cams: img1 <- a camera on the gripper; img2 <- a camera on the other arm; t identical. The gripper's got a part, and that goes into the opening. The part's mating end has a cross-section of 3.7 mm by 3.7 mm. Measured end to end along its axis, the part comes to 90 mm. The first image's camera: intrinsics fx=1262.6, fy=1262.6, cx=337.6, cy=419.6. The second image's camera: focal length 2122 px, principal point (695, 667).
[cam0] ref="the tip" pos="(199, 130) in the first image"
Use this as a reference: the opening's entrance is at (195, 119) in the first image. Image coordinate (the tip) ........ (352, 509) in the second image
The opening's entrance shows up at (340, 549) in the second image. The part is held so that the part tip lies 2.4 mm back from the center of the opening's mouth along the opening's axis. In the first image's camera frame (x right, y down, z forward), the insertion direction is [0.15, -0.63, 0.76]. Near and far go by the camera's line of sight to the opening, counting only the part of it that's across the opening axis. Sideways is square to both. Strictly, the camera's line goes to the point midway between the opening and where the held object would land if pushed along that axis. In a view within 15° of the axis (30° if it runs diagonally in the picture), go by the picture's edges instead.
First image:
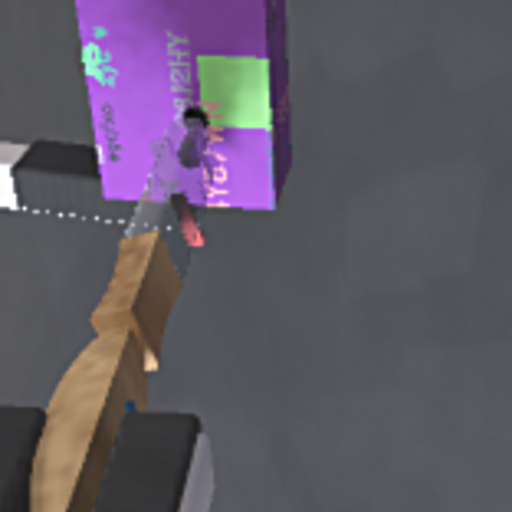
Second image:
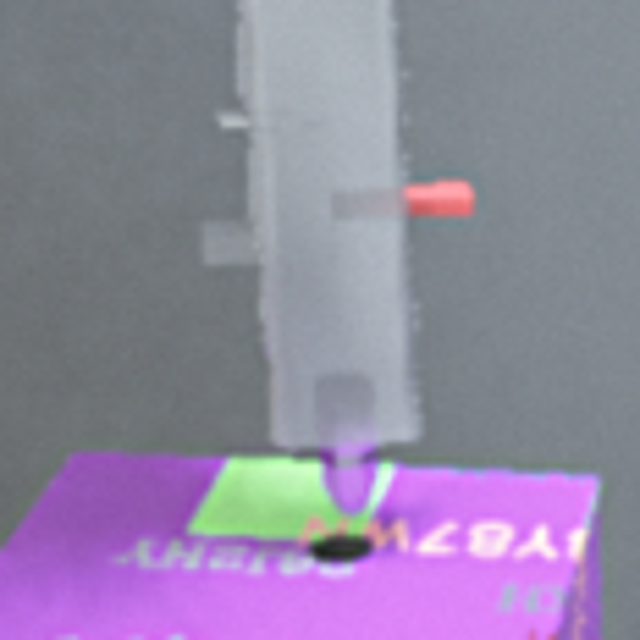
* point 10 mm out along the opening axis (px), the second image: (327, 410)
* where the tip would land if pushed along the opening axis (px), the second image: (355, 542)
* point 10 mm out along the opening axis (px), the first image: (180, 149)
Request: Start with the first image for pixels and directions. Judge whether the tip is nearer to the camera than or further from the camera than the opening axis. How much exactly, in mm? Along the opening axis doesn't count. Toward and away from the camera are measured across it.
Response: 0.1 mm further
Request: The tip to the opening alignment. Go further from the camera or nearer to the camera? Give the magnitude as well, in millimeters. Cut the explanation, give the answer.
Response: 0.1 mm nearer
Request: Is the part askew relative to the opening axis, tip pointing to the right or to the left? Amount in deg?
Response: 3.6° left
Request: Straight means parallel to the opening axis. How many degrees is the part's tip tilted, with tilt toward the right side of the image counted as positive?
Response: -3.6°
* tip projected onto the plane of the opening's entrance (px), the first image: (202, 123)
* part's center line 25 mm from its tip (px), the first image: (170, 212)
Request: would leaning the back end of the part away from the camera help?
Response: yes
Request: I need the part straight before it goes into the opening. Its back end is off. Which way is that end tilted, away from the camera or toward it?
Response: Toward the camera.
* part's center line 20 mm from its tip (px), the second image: (331, 207)
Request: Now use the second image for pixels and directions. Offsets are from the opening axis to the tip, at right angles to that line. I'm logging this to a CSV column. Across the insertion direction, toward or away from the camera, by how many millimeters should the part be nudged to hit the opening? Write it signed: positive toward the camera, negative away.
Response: 0.9
